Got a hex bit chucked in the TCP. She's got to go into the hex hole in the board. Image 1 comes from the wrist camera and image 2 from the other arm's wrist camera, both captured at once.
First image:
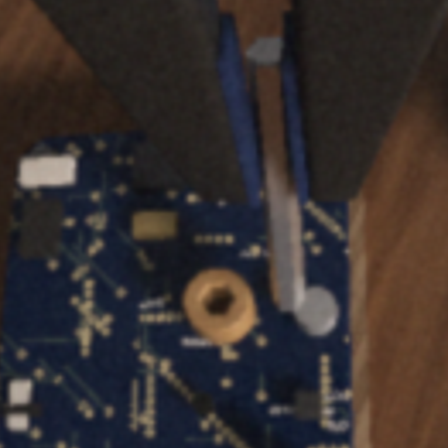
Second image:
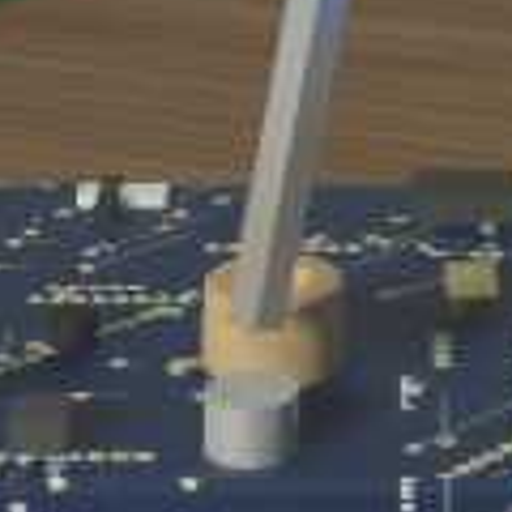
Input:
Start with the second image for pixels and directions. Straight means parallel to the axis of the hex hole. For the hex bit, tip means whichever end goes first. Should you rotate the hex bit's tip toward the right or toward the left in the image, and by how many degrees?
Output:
Toward the right, 10°
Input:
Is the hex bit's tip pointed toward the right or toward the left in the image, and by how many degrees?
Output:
Toward the left, 10°
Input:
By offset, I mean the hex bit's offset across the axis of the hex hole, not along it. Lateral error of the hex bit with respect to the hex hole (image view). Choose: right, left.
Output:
Left
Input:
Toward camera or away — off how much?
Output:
12.6 mm toward the camera.
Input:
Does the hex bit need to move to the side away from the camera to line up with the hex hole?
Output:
Yes
